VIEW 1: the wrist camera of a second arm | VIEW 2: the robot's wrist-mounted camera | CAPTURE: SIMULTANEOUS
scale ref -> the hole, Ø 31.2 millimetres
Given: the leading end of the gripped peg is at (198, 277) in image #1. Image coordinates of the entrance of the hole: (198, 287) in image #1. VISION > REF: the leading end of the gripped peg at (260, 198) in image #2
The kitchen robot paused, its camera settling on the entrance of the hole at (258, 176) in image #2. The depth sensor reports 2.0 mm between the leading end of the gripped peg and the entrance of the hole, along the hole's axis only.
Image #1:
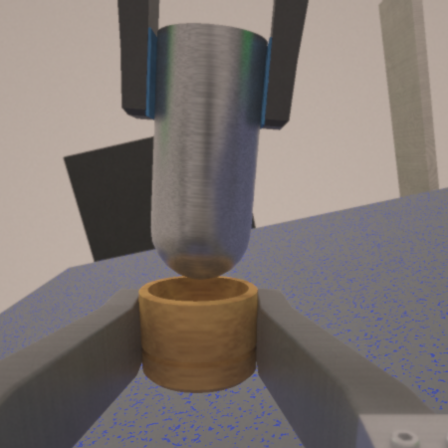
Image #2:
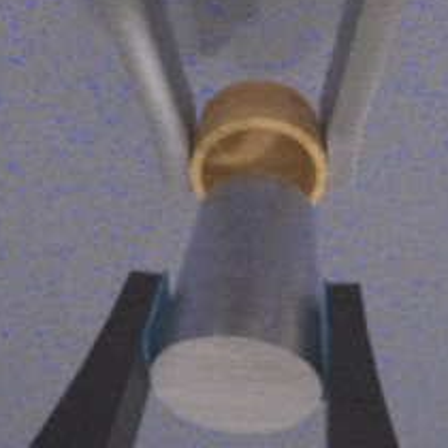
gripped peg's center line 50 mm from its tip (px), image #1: (208, 111)
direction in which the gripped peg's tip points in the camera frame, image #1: [-0.08, 0.96, 0.27]
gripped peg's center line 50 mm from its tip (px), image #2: (244, 323)
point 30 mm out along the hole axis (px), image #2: (259, 243)
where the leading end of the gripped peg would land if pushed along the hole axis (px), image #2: (260, 194)
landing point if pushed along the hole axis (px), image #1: (198, 283)

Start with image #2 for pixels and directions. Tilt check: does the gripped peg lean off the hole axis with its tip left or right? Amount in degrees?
right, 4°

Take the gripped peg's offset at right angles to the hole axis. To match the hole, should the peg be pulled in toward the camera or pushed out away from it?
Pulled in

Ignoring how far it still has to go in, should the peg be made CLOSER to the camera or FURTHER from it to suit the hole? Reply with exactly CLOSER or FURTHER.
CLOSER

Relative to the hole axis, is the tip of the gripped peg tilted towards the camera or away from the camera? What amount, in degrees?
0°

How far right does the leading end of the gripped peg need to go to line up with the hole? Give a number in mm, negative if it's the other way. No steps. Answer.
-0.5

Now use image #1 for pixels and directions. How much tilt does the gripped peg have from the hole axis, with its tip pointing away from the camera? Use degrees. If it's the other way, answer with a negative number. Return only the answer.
1
